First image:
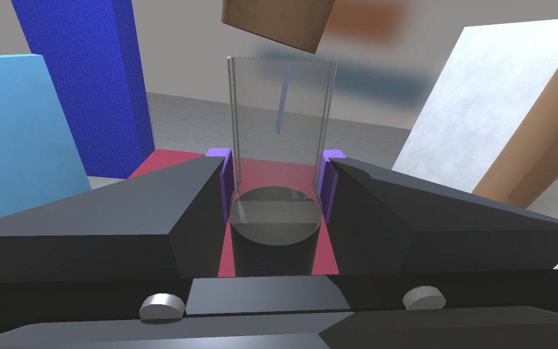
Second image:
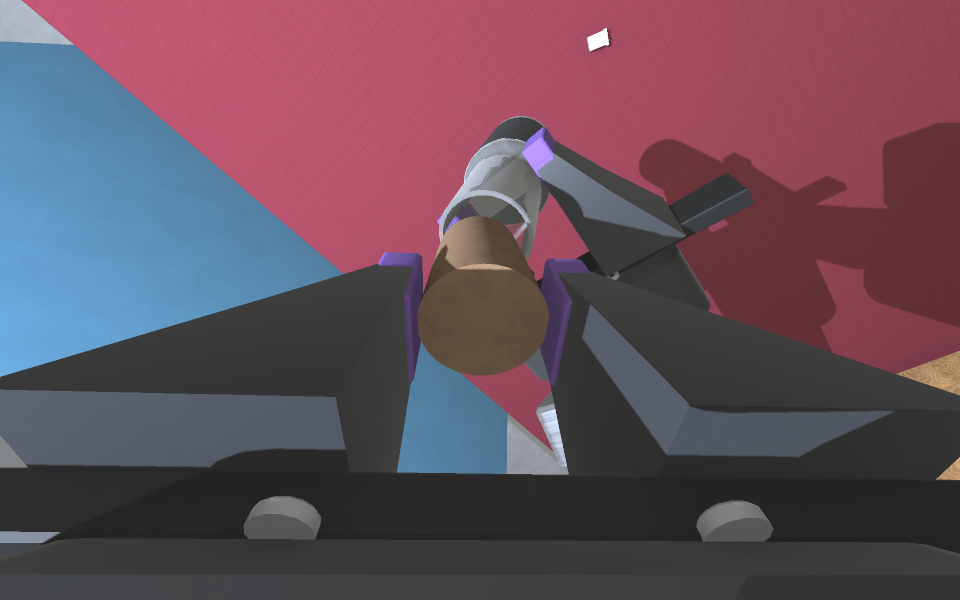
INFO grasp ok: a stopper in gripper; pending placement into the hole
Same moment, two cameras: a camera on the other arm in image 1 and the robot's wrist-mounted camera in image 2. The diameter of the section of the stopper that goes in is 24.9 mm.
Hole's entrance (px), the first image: x=282, y=58
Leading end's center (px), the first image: x=269, y=38
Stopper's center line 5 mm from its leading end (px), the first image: x=275, y=13
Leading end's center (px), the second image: x=478, y=255
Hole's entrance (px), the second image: x=485, y=238
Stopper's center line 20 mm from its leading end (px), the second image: x=480, y=286
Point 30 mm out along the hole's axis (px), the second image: x=461, y=296
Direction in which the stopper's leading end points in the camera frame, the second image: [-0.02, -0.49, 0.87]
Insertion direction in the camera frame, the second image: [0.20, -0.58, 0.79]
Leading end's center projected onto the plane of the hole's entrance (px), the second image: x=480, y=248
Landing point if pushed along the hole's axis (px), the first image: x=269, y=58
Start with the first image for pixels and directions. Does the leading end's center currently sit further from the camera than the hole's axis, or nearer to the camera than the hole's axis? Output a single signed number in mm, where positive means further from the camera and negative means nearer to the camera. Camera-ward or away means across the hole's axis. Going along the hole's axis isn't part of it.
-2
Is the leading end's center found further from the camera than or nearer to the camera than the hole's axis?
Nearer
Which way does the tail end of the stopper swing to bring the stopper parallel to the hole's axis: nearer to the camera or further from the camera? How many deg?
2° further
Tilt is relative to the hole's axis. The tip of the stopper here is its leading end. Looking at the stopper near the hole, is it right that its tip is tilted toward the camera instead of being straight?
No
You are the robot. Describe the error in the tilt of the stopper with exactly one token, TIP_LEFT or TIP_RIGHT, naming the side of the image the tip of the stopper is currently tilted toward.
TIP_LEFT
